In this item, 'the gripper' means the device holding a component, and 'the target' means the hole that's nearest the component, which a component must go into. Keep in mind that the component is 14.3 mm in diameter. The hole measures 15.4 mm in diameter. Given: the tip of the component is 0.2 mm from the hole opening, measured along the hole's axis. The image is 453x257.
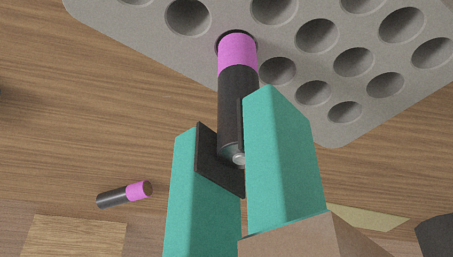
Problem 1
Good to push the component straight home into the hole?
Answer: Yes. It's lined up and straight, so push it straight in.
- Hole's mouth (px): (236, 47)
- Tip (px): (236, 47)
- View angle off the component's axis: 38 deg
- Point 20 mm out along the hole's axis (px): (237, 84)
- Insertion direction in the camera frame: [0.00, -0.78, 0.63]
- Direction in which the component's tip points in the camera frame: [-0.01, -0.78, 0.63]
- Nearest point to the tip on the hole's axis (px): (236, 47)
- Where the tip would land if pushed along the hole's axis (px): (236, 47)
